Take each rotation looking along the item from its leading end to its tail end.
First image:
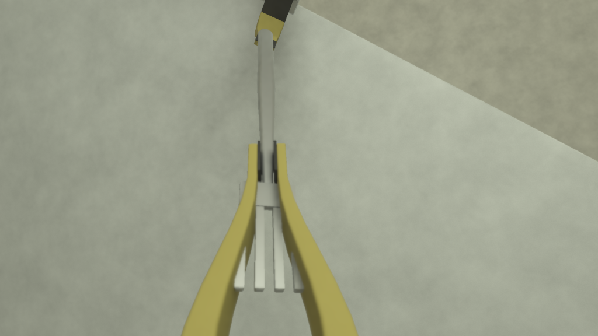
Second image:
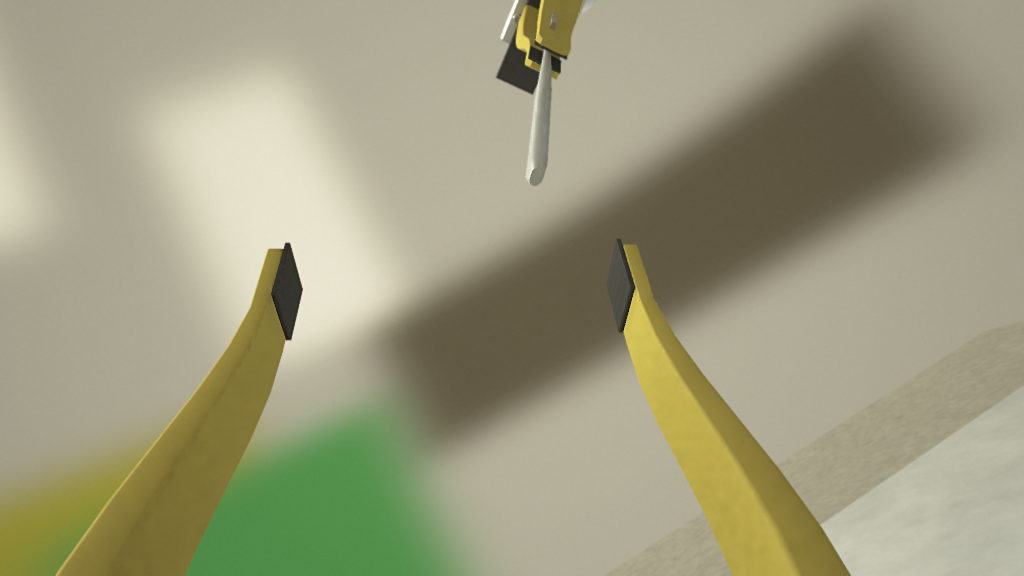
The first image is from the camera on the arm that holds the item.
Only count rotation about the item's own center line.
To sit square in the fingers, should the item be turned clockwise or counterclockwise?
clockwise

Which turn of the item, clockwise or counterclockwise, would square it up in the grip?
clockwise
